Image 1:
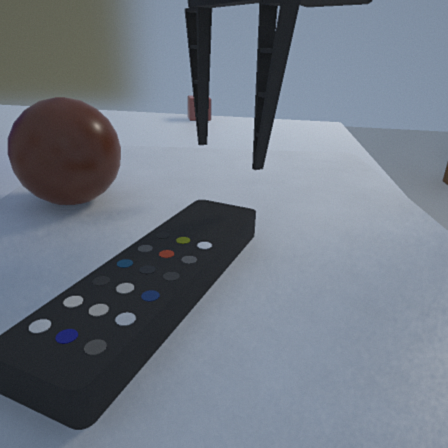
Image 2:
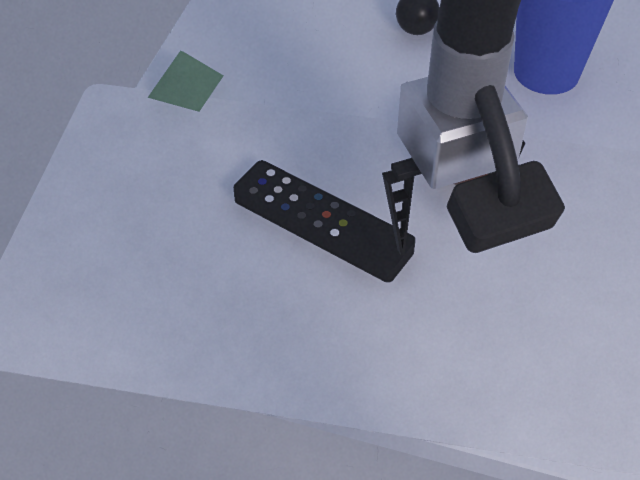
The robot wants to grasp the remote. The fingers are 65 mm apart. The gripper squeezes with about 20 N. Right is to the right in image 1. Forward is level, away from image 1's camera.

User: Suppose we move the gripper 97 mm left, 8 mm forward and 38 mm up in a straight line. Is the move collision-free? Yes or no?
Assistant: Yes
